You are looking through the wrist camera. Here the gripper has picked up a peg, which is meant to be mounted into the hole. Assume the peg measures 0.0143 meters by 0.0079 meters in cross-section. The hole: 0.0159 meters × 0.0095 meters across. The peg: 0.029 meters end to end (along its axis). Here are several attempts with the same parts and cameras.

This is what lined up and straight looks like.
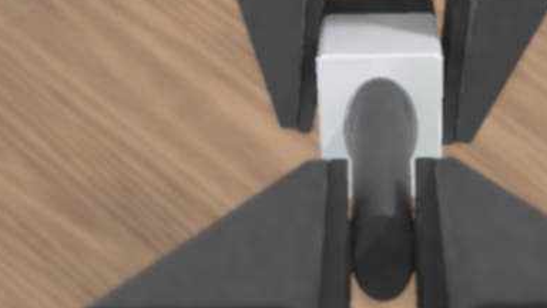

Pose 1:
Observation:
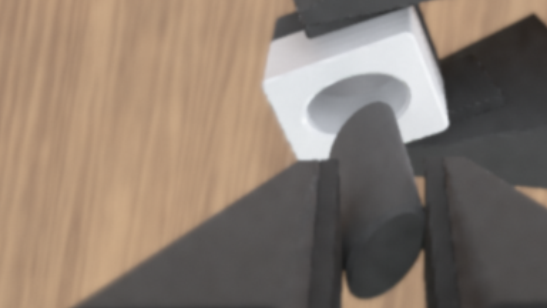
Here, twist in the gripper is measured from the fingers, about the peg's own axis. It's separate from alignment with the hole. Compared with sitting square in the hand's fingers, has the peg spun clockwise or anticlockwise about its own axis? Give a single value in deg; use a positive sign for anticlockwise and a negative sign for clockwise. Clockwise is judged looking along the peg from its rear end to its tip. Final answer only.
-30
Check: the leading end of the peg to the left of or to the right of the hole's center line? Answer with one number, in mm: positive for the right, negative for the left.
0.9
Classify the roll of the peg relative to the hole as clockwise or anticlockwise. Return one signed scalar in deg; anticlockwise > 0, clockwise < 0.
40
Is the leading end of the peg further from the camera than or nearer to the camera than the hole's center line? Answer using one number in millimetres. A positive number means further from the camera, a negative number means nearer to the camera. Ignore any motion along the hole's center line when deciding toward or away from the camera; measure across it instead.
1.7
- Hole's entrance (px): [355, 106]

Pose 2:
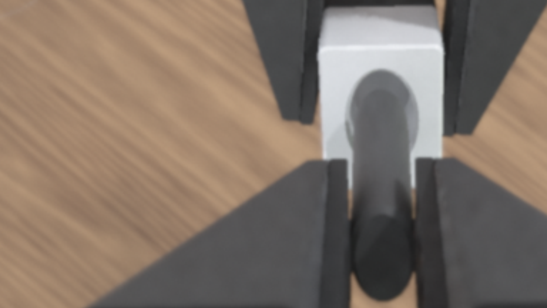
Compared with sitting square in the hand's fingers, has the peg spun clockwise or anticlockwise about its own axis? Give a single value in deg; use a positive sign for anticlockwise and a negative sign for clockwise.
0
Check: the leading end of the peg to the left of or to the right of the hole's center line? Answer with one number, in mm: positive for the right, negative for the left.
-0.2
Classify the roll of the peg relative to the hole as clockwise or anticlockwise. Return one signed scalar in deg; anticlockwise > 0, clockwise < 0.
0
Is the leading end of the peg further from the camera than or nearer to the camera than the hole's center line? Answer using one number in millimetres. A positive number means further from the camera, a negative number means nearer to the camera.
0.7
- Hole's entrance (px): [381, 121]
